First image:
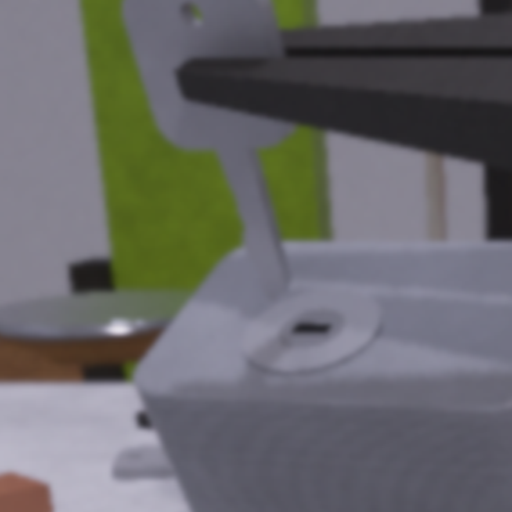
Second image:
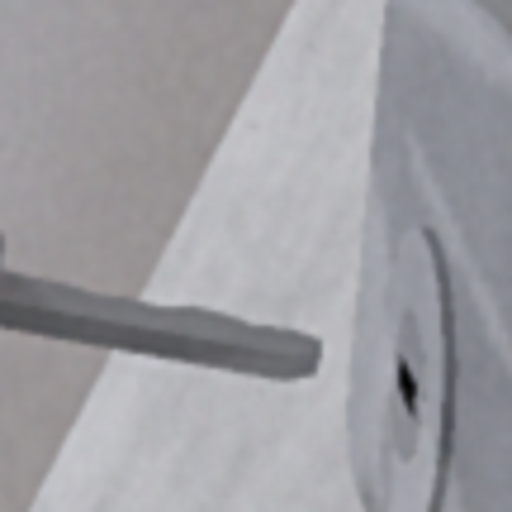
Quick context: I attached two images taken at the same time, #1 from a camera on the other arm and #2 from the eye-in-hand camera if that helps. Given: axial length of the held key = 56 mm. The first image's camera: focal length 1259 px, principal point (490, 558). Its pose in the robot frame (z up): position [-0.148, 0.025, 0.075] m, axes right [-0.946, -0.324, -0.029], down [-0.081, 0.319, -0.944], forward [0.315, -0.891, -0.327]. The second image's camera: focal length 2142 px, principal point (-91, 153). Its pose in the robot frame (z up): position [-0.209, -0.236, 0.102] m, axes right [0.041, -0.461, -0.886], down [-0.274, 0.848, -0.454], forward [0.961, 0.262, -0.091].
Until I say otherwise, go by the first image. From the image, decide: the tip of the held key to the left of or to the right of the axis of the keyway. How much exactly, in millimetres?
Left, 4.5 mm

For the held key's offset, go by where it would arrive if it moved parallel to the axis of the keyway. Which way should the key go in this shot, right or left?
It should go right.

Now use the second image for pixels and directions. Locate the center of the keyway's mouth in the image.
(407, 385)

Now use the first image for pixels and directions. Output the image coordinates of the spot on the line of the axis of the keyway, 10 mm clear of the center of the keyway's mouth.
(297, 283)

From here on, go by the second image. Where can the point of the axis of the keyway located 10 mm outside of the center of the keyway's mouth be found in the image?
(290, 379)

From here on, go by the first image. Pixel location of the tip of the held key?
(276, 297)

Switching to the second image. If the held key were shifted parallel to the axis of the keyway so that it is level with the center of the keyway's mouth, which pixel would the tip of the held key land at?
(396, 361)

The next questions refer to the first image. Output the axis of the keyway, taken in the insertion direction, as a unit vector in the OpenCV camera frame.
[0.16, 0.72, 0.68]

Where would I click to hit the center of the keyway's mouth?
(311, 328)

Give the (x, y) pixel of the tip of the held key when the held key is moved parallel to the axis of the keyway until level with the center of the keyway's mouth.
(286, 327)

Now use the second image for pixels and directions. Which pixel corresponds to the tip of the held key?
(318, 357)

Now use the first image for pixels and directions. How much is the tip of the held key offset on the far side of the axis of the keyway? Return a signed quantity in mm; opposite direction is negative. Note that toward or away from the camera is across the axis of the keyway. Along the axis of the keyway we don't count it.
2.9

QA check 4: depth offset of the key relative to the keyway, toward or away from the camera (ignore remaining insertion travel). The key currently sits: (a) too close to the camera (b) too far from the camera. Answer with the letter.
b

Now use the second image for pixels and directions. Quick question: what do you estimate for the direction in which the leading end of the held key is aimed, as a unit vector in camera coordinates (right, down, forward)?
[0.98, 0.18, -0.03]

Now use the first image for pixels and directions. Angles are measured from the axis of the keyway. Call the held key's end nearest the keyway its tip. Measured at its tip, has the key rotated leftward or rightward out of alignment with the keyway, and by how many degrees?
Leftward, 2°

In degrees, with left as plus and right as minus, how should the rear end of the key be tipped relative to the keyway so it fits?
+2°

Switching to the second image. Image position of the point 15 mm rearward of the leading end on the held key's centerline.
(150, 325)

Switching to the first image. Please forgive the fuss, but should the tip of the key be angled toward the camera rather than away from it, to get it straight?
No

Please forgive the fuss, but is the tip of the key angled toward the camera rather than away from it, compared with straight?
Yes

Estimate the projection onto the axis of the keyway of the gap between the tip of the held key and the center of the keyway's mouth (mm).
6.8 mm

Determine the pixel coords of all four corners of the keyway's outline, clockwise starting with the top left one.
(296, 323), (333, 324), (327, 333), (290, 332)

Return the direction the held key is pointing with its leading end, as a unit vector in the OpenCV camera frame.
[0.16, 0.80, 0.57]

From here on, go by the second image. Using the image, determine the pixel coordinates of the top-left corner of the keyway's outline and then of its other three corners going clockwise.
(401, 351), (417, 385), (414, 420), (397, 386)
